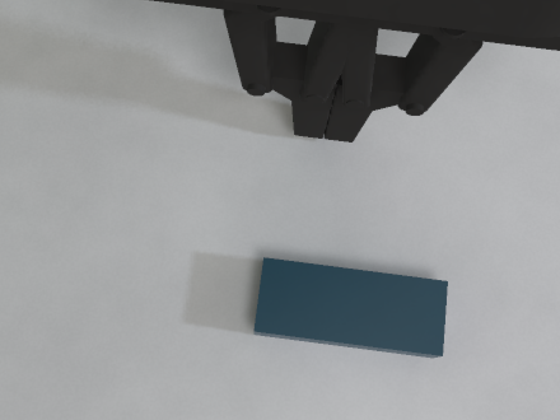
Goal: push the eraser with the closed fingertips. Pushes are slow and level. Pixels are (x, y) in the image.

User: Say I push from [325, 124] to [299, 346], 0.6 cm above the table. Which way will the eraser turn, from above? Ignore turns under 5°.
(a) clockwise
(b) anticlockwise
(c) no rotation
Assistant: b
